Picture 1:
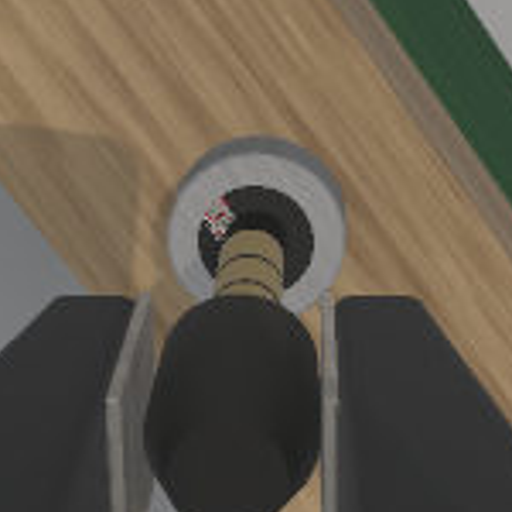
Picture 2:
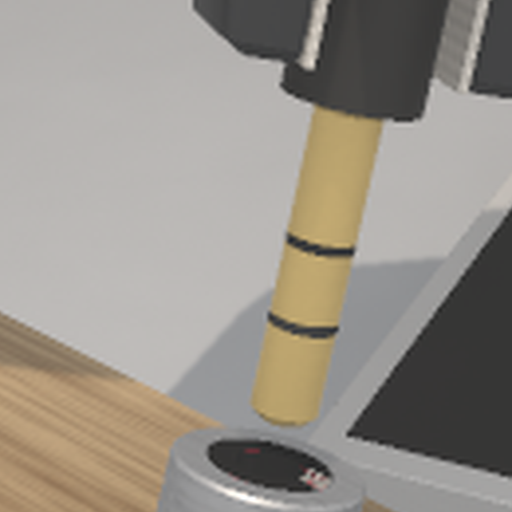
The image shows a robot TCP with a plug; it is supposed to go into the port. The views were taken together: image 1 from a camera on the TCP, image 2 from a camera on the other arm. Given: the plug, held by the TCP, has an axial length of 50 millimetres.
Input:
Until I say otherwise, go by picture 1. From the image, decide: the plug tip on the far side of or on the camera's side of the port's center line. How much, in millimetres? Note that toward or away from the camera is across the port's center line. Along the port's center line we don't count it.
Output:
0.1 mm to the far side
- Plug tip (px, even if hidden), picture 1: (251, 257)
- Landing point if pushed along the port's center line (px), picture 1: (254, 243)
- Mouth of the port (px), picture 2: (269, 464)
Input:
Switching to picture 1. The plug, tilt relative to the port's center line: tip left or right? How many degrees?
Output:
1 deg left
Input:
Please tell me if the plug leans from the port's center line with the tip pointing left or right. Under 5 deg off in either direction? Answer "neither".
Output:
neither
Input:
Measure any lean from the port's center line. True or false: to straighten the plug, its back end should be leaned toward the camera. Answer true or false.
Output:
false
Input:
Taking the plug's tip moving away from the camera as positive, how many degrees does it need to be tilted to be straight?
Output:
-2°
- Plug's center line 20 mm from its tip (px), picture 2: (328, 209)
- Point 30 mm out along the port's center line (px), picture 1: (234, 357)
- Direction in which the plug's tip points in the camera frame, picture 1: [0.01, -0.34, 0.94]
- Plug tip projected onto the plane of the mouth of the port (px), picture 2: (270, 464)
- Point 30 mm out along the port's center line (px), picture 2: (345, 149)
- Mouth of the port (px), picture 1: (255, 242)
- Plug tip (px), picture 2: (282, 417)
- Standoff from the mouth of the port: 4.5 mm
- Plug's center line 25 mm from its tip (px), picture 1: (242, 347)
